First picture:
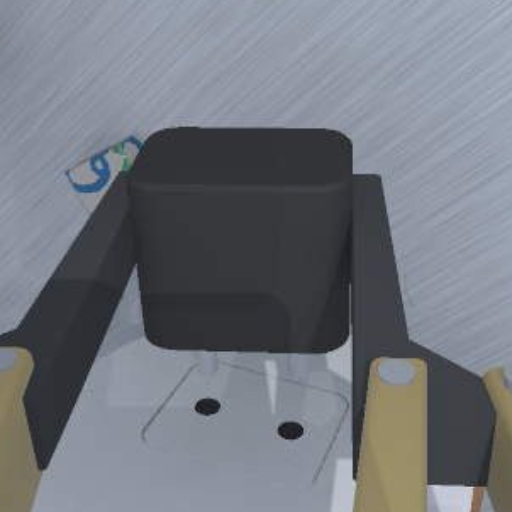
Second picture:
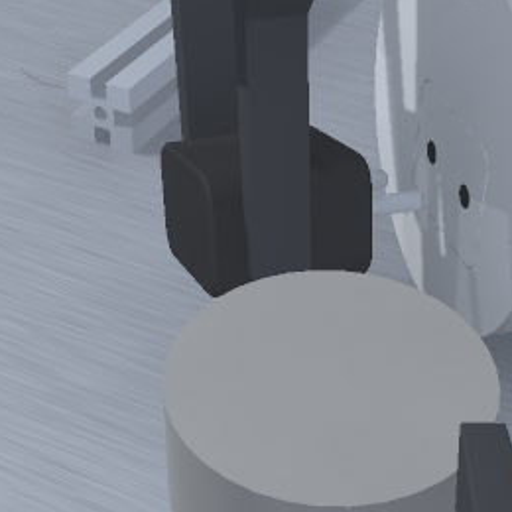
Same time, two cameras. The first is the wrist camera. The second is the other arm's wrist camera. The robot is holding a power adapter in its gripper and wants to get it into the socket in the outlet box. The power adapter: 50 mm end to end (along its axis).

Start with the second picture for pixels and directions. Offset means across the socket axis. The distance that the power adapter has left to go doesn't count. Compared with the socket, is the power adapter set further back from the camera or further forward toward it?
Further back

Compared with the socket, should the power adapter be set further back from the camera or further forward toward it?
Further forward

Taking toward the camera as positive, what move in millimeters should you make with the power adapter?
1.3 mm

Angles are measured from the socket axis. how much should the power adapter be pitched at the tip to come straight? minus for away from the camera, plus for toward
+3°

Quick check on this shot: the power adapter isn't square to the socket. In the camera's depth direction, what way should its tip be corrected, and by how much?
Toward the camera, 3°

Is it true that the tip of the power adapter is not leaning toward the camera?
Yes

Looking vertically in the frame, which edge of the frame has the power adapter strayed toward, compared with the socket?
The bottom edge

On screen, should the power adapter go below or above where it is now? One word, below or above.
above

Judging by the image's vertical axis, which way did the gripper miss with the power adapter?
Down

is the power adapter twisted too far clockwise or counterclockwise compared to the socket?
counterclockwise

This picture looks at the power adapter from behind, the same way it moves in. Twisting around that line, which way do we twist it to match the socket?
Clockwise.

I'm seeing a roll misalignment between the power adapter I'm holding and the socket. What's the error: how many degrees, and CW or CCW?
17° CCW
